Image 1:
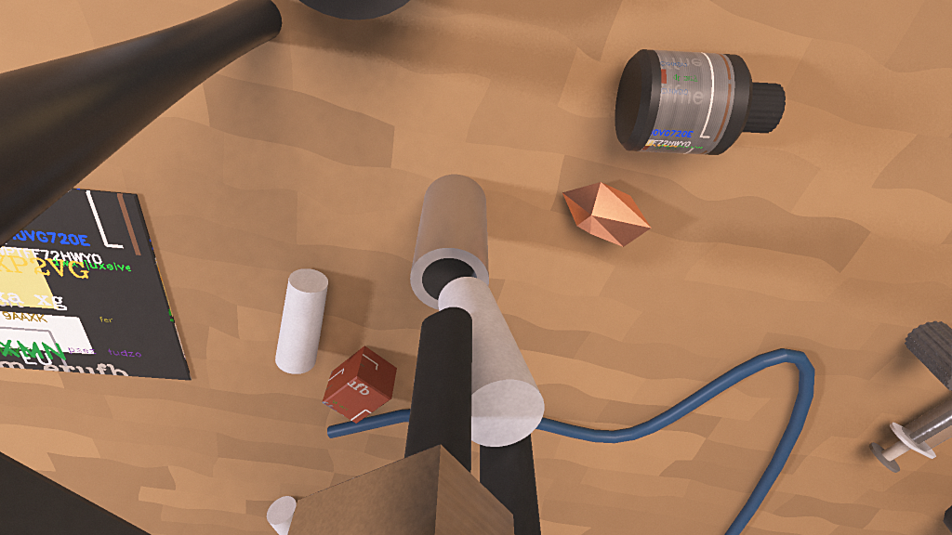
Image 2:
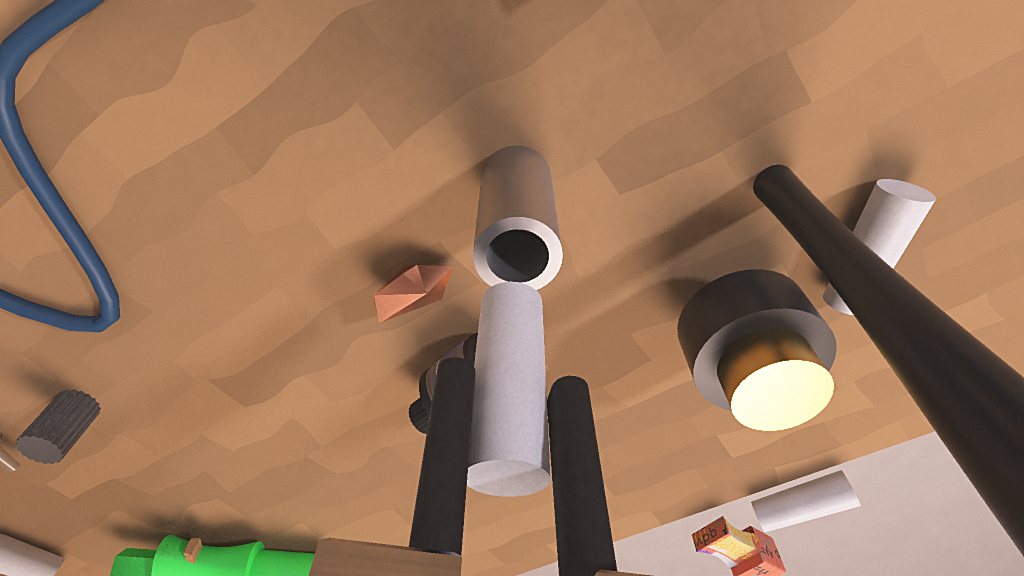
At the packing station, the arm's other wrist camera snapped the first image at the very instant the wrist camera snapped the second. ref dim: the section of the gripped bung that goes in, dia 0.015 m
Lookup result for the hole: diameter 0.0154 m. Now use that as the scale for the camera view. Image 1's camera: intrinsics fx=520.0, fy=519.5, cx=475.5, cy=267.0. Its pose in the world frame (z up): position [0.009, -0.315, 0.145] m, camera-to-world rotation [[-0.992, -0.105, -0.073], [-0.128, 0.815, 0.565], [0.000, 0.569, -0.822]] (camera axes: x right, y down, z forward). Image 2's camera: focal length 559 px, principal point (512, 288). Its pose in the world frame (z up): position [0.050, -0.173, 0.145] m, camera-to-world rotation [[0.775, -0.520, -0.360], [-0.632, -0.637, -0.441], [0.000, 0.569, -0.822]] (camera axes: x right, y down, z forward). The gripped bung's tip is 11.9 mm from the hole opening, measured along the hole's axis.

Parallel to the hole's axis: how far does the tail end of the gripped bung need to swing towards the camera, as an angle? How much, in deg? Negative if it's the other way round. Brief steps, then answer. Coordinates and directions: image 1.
Tip at (465, 300)
30 mm back along its center line: (489, 373)
If it were straight, that would be at (462, 390)
The difference has a component of 15.2 px towards the camera
At about 3.38 px/mm, that's 15.2 / 3.38 = 4.5 mm
Its tail end leans asin(4.5 / 30) = 9° that way, so its tip points away from the camera
Answer: -9
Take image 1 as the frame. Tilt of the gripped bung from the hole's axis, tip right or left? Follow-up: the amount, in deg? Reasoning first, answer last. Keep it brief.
Tip at (465, 300)
30 mm back along its center line: (489, 373)
If it were straight, that would be at (462, 390)
The difference has a component of 25.1 px right
At about 4.84 px/mm, that's 25.1 / 4.84 = 5.2 mm
Its tail end leans asin(5.2 / 30) = 10° that way, so its tip points left
Answer: 10° left
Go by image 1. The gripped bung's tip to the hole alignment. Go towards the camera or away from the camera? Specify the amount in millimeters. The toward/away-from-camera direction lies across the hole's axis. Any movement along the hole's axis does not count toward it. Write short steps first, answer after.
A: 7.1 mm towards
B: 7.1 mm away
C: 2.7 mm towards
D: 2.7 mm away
Image 1: tip at (465, 300), hole at (449, 280)
Image 2: tip at (511, 302), hole at (517, 257)
Let g be the gap along the axis, d the offset away from image 1's camera, and s the offset to the right in image 1
s ≈ 4.4 mm
In image 1 it looks 4.8 mm out along the axis: 0.59 g + 0.81 d - 0.02 s = 4.8
In image 2 it looks 10.4 mm out along the axis: 0.52 g - 0.63 d + 0.57 s = 10.4
Solving: g = 11.9 mm, d = -2.7 mm
Answer: D
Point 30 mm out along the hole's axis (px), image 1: (444, 358)
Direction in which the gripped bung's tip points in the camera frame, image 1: [-0.18, -0.44, 0.88]
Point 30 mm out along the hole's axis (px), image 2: (518, 335)
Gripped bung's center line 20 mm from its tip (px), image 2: (509, 375)
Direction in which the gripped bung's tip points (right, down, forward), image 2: [0.02, -0.74, 0.67]
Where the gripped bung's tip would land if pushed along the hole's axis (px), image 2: (511, 273)
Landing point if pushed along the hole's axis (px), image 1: (466, 274)
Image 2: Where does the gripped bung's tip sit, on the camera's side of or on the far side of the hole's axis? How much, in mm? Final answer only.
4.9 mm to the far side
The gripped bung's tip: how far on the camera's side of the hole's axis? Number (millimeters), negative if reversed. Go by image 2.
-4.9
